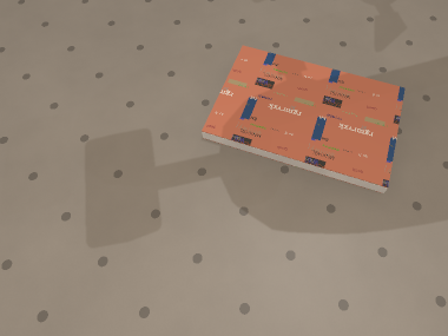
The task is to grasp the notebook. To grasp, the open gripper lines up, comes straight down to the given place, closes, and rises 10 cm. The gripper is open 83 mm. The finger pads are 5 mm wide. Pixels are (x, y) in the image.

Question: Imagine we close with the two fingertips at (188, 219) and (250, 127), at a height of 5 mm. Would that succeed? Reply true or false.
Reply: false
